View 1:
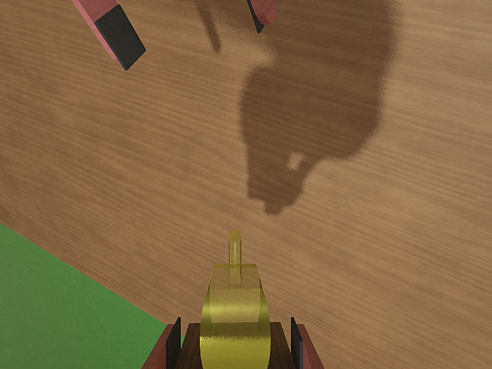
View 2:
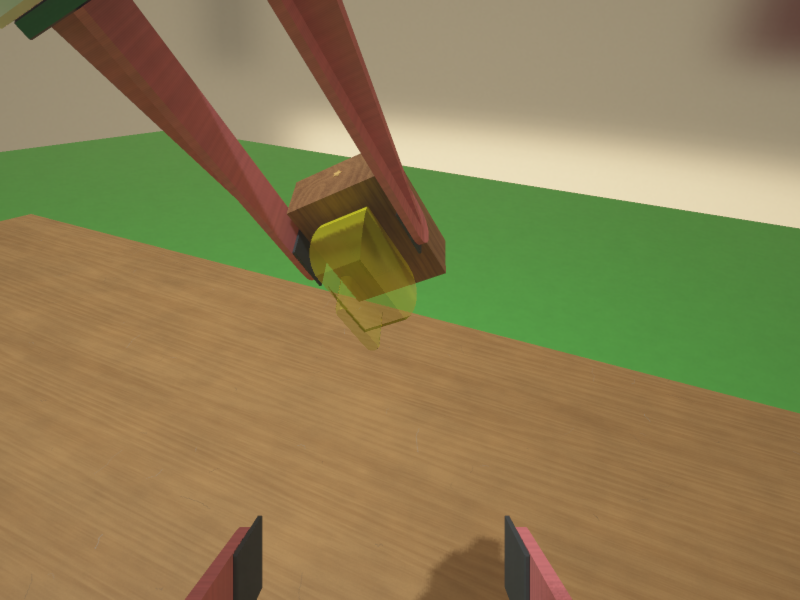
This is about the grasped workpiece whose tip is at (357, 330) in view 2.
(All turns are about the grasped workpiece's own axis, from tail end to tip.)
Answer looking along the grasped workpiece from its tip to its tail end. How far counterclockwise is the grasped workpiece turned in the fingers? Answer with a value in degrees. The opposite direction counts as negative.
2
